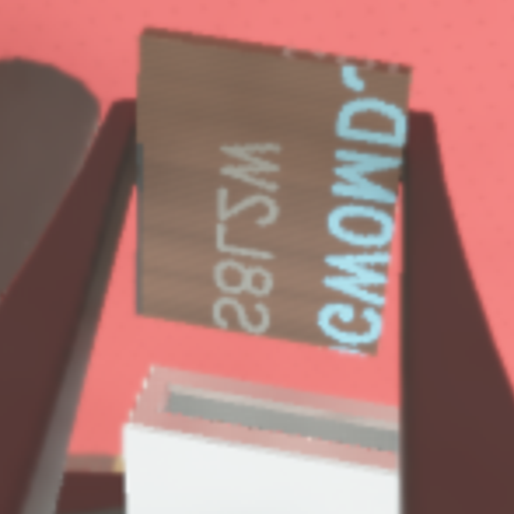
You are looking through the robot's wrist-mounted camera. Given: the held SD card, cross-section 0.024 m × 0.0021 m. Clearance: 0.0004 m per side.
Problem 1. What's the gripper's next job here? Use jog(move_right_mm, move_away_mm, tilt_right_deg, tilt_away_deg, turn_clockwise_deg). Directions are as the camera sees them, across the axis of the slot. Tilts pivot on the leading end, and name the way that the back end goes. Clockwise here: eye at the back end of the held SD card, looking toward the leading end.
jog(2.6, 1.0, -2, 1, 2)
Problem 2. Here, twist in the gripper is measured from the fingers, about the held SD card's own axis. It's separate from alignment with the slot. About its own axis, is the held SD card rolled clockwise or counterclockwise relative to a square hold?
clockwise
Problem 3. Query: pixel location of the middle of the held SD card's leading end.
(257, 330)
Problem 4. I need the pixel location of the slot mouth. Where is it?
(281, 417)
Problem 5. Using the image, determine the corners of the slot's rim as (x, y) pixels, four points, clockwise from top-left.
(170, 387), (402, 427), (398, 449), (162, 407)
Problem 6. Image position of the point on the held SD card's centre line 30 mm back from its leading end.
(274, 69)
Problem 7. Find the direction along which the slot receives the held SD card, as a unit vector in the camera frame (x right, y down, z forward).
[-0.04, 0.90, 0.44]
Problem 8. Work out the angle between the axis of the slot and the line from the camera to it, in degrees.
44 degrees
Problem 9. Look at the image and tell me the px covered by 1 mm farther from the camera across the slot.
7.4
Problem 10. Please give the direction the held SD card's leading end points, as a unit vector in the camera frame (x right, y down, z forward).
[-0.09, 0.89, 0.45]
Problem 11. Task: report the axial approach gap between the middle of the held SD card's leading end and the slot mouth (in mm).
12.7 mm
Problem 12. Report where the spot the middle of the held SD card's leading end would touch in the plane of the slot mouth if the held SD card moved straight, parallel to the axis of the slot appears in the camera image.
(256, 425)
